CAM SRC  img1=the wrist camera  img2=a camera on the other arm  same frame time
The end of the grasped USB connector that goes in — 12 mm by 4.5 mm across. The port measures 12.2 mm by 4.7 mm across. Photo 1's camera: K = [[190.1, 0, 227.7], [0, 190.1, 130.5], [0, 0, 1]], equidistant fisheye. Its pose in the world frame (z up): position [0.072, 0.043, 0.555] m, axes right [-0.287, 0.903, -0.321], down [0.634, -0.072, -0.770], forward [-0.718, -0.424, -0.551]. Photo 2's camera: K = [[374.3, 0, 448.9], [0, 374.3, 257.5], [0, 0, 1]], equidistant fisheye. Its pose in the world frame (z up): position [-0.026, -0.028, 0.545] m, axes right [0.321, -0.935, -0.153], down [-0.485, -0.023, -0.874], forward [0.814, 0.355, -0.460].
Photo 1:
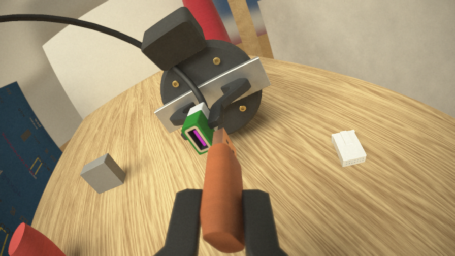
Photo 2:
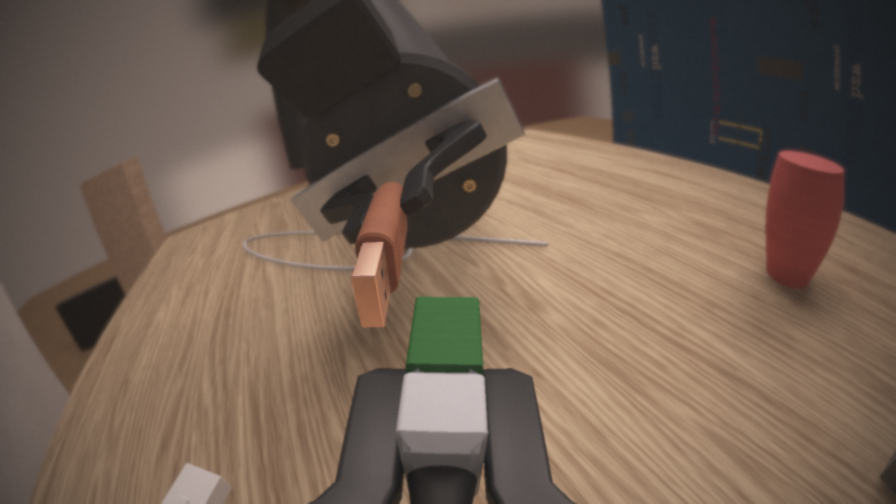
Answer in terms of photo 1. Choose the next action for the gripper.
Swing the grasped USB connector's back end 2.4° away from the camera, pivoting on its leading end. Shift the grasped USB connector 12 mm left and 9 mm away from the camera. Then push it straight in.
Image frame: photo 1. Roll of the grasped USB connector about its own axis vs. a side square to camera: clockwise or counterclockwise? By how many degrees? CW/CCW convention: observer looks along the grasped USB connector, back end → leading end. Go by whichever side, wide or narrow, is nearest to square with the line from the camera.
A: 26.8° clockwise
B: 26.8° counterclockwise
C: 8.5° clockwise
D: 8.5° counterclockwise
B
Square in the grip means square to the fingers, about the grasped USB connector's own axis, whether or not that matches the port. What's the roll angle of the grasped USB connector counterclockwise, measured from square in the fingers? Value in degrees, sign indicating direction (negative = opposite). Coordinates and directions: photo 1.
26.8
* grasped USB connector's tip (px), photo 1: [225, 140]
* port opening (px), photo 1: [198, 139]
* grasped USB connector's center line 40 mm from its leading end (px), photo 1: [224, 229]
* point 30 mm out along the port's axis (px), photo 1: [185, 189]
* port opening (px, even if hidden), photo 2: [447, 339]
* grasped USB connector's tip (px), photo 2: [368, 303]
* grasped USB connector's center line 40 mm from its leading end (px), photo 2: [391, 209]
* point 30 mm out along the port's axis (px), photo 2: [450, 245]
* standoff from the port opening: 9 mm
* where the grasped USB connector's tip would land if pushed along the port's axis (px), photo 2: [357, 338]
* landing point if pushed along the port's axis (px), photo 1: [225, 128]
